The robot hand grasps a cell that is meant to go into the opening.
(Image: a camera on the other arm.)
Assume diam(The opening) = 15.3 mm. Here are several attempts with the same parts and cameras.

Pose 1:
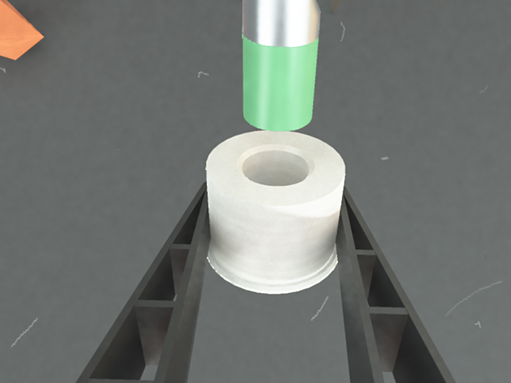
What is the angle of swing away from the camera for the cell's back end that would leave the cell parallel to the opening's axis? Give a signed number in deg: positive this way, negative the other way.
0

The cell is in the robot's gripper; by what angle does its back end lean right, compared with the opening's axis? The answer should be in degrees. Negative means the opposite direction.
0

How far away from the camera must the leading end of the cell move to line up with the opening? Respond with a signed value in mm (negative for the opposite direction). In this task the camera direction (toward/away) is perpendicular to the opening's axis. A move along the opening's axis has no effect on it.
0.0

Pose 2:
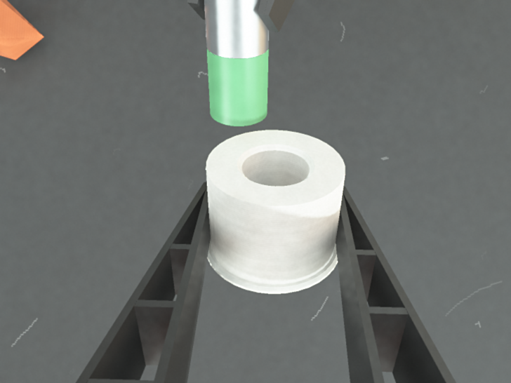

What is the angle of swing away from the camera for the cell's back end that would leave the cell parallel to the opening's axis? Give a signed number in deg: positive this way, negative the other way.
0

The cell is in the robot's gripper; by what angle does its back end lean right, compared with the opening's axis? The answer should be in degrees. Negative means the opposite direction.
0

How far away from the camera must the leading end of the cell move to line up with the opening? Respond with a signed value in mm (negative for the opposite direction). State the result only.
-20.9
